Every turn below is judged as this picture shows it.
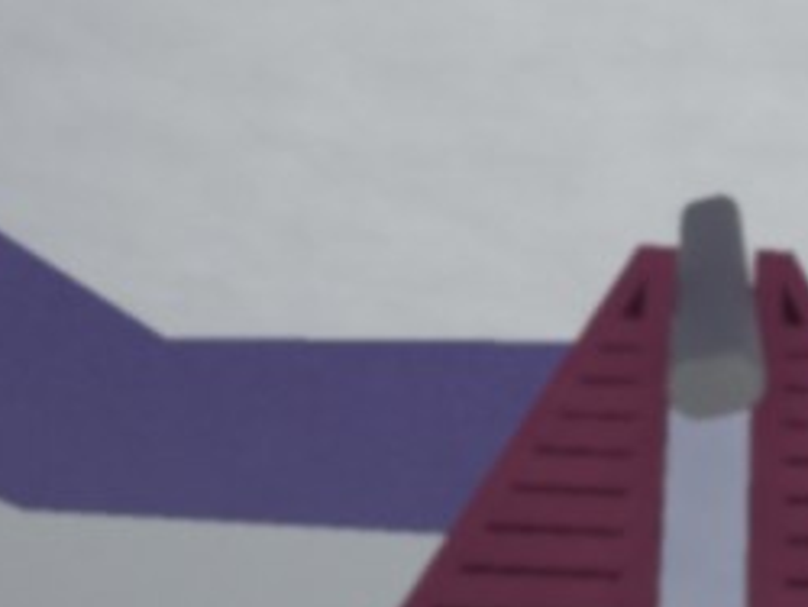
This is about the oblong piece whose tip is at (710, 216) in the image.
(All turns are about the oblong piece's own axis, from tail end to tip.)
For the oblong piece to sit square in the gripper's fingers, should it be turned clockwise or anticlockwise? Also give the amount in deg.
16° clockwise

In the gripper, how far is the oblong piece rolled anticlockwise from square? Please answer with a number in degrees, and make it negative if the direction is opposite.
16
